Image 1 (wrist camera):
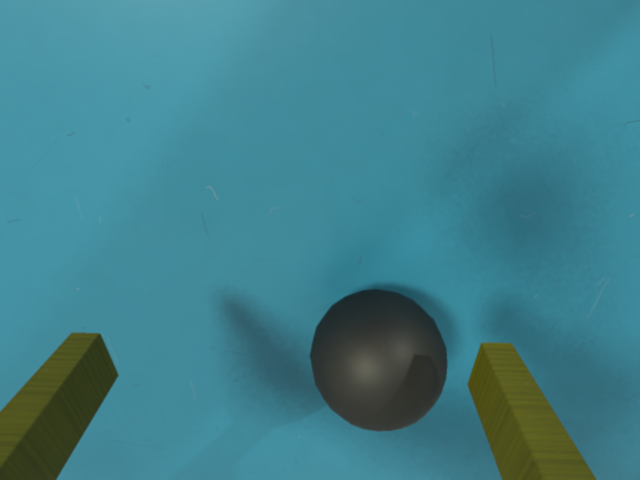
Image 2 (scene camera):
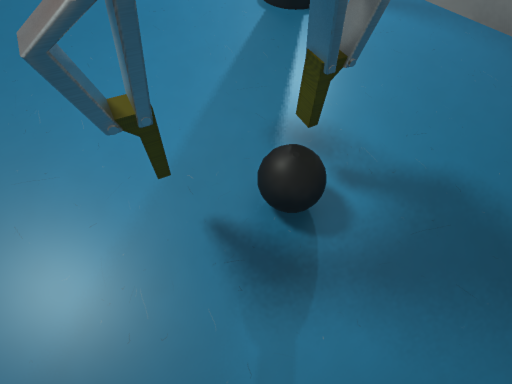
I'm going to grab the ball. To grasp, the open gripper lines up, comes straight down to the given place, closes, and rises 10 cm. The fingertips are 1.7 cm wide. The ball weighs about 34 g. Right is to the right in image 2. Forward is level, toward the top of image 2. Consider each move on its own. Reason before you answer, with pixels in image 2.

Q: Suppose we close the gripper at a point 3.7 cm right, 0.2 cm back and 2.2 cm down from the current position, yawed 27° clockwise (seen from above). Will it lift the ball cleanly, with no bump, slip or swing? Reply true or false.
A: Open fingertips: (222, 167) and (358, 168)
Their height above the table: 2.6 cm
Way in: clear.
The fingers overlap it by 2.2 cm from their tips.
Width at the pads: 4.6 cm
Once gripped, the pads press on it about 10° from head-on.
Weight: about 34 g
Center of mass: (291, 178), 0.8 cm horizontally from the middle of where it's gripped
The pads can hold that.
Answer: true

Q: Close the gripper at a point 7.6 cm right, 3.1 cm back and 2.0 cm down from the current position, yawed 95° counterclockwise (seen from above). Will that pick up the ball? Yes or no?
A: Open fingertips: (308, 153) and (414, 259)
Their height above the table: 2.8 cm
Way in: a finger hits the ball at (301, 145).
Answer: No
